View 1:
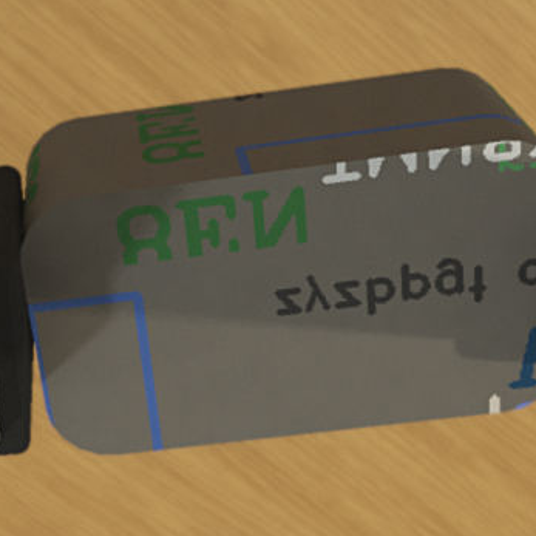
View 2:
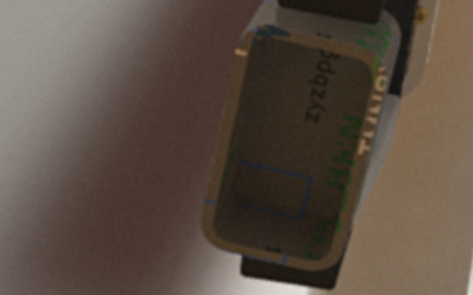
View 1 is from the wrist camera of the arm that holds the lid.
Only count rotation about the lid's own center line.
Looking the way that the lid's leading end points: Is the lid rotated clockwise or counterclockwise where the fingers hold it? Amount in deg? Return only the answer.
counterclockwise, 4°

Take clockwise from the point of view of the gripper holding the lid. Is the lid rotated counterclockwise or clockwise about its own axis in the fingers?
counterclockwise

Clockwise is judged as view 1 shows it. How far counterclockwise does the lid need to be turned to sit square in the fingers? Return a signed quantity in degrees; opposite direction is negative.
-4

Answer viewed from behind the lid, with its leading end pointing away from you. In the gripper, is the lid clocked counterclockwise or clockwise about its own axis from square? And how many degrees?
counterclockwise, 4°

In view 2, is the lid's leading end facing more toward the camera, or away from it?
toward
